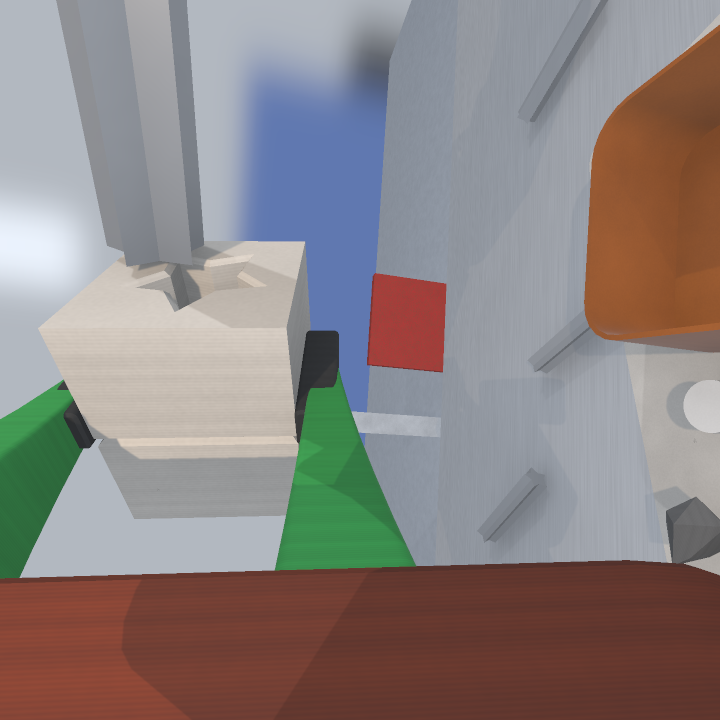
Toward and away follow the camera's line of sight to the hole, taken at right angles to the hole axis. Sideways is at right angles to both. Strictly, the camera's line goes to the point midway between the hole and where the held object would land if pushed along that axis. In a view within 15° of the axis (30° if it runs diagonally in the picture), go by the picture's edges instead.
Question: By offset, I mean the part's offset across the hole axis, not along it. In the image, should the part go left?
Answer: No

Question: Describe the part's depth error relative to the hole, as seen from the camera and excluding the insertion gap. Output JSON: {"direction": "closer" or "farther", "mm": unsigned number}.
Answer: {"direction": "farther", "mm": 12.5}

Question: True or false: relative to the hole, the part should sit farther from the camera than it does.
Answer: False

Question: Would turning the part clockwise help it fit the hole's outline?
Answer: No.

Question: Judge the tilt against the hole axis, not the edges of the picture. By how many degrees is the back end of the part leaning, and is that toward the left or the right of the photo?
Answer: 7°, toward the right.

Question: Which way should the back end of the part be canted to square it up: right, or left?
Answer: It should be canted left.

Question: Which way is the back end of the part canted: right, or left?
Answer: It's canted right.
